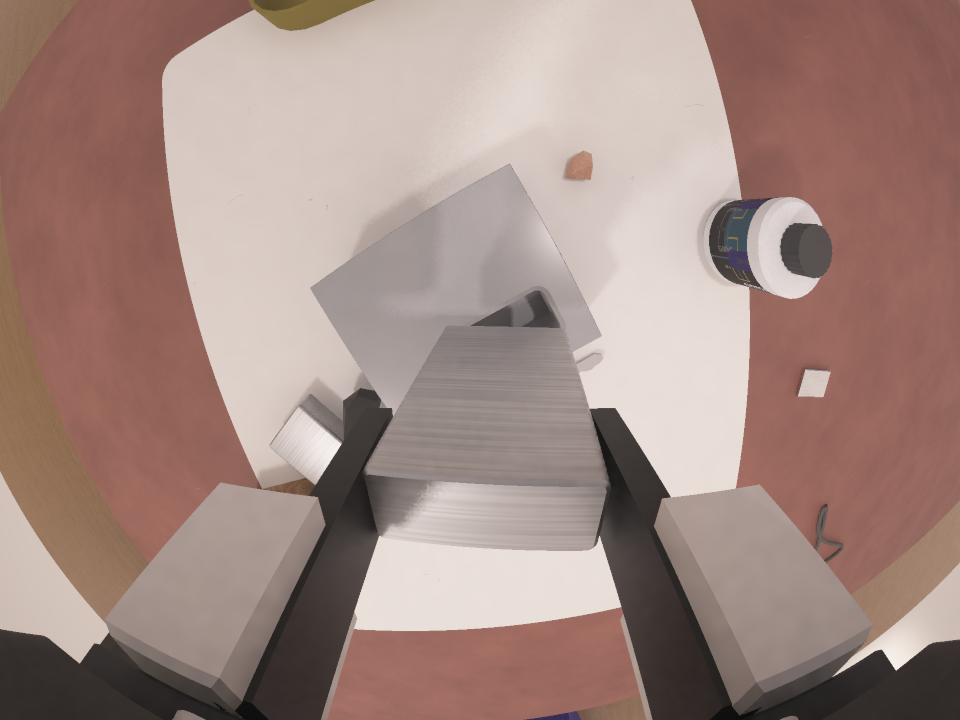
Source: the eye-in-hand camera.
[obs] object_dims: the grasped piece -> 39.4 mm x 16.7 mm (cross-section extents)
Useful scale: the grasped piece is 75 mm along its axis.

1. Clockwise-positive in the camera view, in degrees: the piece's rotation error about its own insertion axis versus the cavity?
29.4°
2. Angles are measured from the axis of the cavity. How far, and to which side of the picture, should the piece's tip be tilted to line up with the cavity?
4.1° to the left
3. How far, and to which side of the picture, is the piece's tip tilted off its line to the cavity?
4.1° to the right
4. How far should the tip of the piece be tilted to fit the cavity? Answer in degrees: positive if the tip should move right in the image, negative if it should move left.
-4.1°
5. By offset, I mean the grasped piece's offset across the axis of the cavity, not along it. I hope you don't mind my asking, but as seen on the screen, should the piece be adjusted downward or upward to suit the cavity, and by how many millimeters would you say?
Downward, 1.8 mm
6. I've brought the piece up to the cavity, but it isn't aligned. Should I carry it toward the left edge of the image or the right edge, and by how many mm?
The right edge, 1.0 mm
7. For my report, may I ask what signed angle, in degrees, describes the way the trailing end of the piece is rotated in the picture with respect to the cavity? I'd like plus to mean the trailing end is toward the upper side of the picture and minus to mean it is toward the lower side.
-4.5°
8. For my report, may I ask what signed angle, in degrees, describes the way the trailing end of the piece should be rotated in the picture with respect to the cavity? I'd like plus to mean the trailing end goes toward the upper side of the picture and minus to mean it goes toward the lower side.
+4.5°
